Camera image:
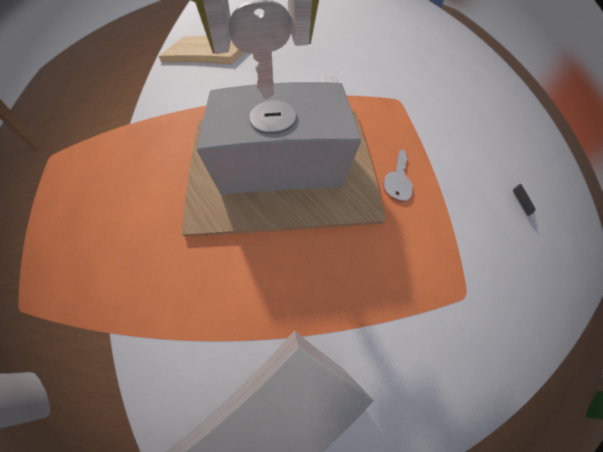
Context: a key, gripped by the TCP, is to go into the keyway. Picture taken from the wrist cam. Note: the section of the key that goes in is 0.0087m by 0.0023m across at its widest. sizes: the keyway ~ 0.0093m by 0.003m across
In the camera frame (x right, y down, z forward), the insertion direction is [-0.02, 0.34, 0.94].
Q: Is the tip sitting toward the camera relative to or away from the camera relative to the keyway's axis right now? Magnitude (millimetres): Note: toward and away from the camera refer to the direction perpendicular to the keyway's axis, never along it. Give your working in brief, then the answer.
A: Tip at x=265, y=97, keyway at x=272, y=114
Gap along the axis ≈ 10.9 mm
Pushed straight in, it lands at x=267, y=112
Its miss has a component of 2.5 px away from the camera
Scale that way ≈ 1.17 px/mm
Offset = 2.5 / 1.17 = 2.1 mm
So: away, 2.1 mm
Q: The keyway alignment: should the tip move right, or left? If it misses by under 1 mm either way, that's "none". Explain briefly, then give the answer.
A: Tip at x=265, y=97, keyway at x=272, y=114
Gap along the axis ≈ 10.9 mm
Pushed straight in, it lands at x=267, y=112
Its miss has a component of 5.1 px left
Scale that way ≈ 1.8 px/mm
Offset = 5.1 / 1.8 = 2.8 mm
So: right
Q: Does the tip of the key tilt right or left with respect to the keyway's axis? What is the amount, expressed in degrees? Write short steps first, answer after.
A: Tip at x=265, y=97
50 mm back along its center line: x=258, y=9
If it were straight, that would be at x=258, y=9
The difference has a component of 0.0 px right
At about 2.58 px/mm, that's 0.0 / 2.58 = 0.0 mm
Its back end leans asin(0.0 / 50) = 0° that way
So: 0°
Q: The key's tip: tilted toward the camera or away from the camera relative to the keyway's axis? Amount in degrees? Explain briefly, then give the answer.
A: If it were straight, the key would be seen about 51° from end-on
It's seen about 51° from end-on
Its back end leans 51 - 51 = 0°
So: 0°
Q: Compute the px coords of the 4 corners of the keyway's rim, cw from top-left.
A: x=264, y=113, x=280, y=112, x=281, y=115, x=264, y=116
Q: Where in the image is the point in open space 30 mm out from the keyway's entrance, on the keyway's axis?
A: x=269, y=70
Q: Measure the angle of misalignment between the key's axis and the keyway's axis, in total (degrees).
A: 0°
